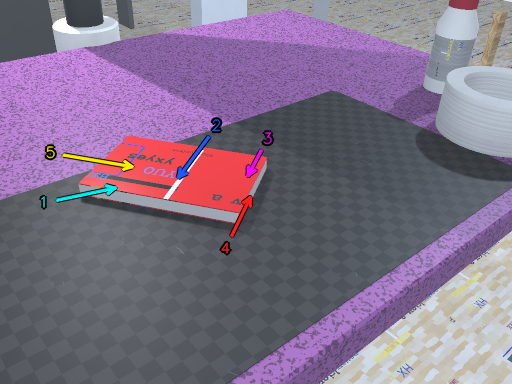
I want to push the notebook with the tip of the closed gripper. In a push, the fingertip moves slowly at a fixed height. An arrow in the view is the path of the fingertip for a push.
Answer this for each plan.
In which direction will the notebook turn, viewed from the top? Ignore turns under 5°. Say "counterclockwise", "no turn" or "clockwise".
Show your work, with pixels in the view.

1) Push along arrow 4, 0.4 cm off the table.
Center of mass: (178, 175)
Path: (231, 235) to (250, 197)
Looking along the push, its line passes 6.4 cm right of the center of mass.
Pushing on the right turns it counterclockwise.
Answer: counterclockwise
